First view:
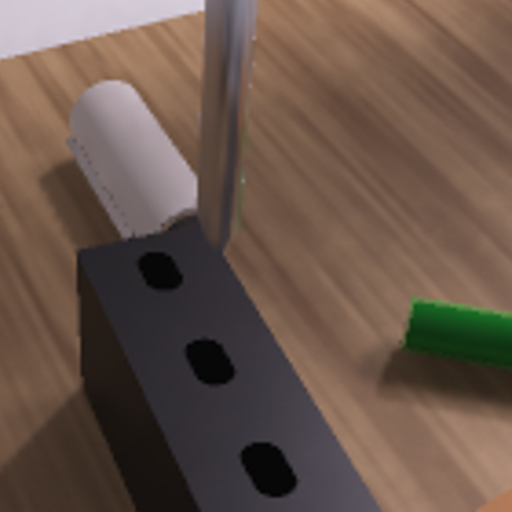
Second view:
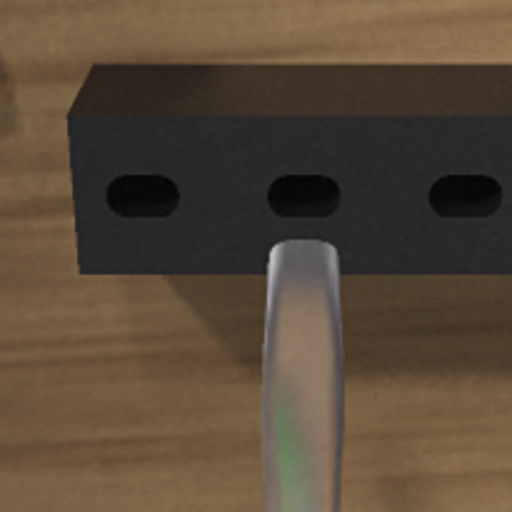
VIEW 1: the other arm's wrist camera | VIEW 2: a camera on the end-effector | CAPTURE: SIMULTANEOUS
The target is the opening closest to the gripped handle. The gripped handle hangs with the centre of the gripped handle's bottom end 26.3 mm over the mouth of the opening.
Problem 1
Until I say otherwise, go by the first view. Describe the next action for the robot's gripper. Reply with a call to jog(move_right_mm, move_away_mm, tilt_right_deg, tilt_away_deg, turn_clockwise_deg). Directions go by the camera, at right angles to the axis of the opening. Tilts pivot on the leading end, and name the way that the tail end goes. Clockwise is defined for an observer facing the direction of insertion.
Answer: jog(0.0, 0.0, 0, 0, 0)
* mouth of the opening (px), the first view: (209, 361)
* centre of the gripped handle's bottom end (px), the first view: (216, 240)
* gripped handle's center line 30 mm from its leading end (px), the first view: (227, 68)
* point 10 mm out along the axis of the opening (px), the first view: (212, 318)
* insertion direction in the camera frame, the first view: [0.09, 0.68, 0.72]
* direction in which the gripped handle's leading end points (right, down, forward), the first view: [0.09, 0.68, 0.72]
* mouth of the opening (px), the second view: (304, 196)
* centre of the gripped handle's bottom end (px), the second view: (303, 249)
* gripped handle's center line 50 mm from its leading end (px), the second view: (303, 385)
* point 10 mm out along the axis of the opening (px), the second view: (304, 215)
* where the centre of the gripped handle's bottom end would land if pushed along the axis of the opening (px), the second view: (304, 196)
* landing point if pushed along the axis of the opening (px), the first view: (209, 361)
